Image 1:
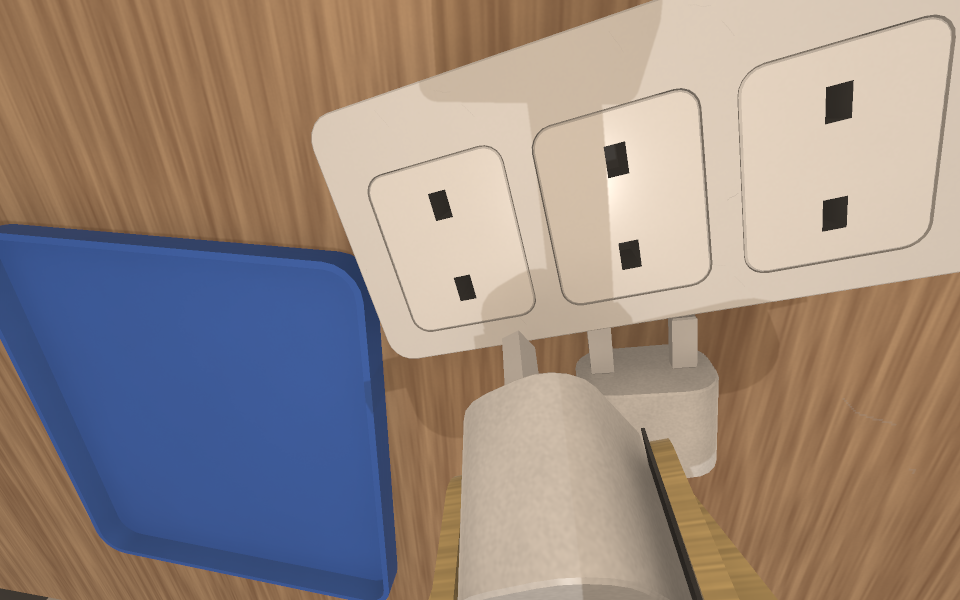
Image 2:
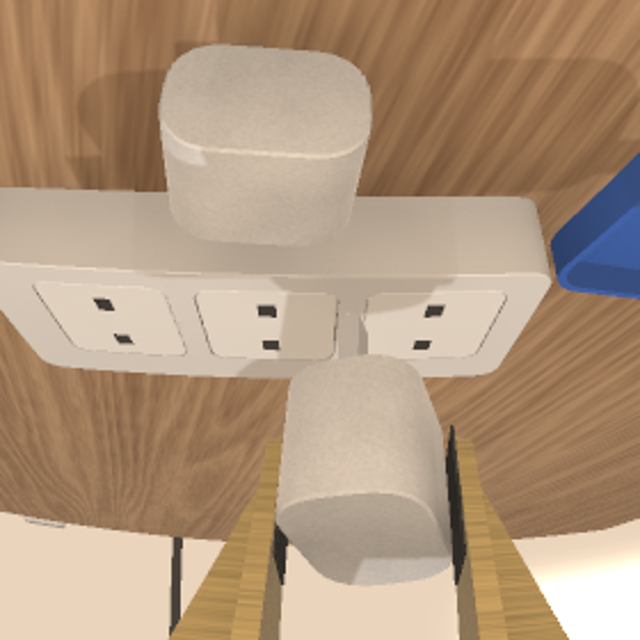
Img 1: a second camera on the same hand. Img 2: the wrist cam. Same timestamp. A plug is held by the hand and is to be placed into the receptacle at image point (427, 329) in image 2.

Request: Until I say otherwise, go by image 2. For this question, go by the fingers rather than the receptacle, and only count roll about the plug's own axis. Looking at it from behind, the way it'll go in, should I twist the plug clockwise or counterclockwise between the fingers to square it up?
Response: clockwise
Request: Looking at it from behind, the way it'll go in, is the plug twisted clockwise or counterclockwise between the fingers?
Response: counterclockwise
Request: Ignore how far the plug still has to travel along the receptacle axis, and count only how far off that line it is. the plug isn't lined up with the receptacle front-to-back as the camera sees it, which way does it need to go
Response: back, away from the camera
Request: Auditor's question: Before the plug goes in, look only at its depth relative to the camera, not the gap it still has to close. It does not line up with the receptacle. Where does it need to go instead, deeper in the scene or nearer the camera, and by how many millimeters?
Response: Deeper in the scene, 29 mm
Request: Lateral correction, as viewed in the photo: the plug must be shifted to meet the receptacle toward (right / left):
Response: Right
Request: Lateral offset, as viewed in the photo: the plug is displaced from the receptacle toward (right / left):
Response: Left
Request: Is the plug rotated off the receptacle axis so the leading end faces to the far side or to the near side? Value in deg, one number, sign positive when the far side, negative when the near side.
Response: +20
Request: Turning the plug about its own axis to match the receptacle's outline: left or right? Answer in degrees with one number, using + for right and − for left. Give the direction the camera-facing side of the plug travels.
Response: +20
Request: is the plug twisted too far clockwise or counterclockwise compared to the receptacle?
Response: counterclockwise
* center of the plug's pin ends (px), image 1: [545, 367]
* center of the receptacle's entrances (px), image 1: [453, 248]
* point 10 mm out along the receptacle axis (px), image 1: [443, 260]
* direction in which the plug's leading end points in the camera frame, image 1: [0.00, -0.66, 0.75]
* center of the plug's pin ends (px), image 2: [369, 357]
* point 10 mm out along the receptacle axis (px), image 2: [430, 364]
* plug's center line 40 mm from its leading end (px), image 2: [368, 521]
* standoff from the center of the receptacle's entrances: 19 mm
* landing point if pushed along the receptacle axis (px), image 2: [365, 282]
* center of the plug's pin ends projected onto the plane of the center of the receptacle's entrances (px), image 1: [546, 329]
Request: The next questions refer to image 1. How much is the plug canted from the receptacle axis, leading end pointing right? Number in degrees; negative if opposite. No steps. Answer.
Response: -13
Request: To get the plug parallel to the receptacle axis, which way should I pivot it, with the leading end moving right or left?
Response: right
